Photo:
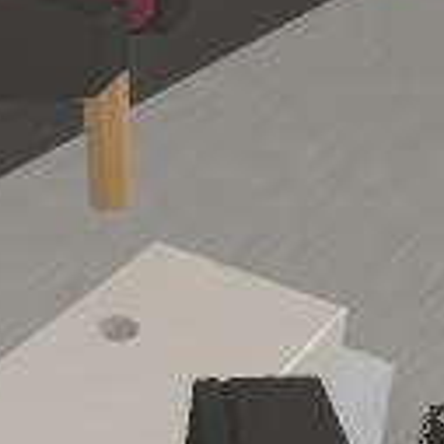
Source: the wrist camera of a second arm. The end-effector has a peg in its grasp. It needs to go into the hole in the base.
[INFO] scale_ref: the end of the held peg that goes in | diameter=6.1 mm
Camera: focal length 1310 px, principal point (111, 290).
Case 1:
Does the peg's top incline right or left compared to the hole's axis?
Left
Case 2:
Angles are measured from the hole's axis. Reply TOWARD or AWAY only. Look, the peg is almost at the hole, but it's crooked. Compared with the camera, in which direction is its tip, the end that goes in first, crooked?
AWAY
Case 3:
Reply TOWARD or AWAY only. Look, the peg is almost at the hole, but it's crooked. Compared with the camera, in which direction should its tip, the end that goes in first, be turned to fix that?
TOWARD
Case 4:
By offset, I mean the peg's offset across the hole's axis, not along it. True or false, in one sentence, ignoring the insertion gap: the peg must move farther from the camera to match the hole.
False, it must not move farther from the camera.
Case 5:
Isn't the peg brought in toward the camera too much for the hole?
No
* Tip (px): (110, 199)
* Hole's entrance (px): (117, 328)
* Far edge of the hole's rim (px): (117, 316)
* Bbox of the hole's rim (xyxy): [95, 316, 139, 340]
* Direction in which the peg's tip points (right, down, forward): [0.04, 0.75, 0.65]
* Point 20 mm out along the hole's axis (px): (122, 211)
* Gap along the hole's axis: 20.6 mm
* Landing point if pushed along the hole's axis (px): (106, 319)
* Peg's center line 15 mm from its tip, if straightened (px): (114, 102)
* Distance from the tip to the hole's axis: 2.8 mm
